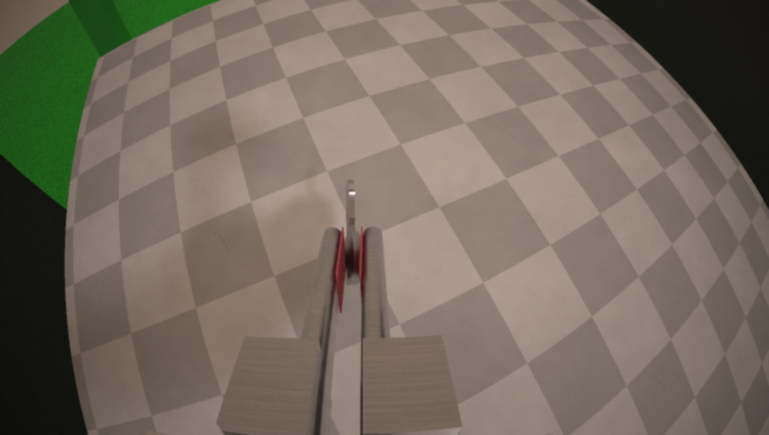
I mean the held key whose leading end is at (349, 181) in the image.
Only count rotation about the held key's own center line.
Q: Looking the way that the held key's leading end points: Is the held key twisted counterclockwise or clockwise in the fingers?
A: clockwise
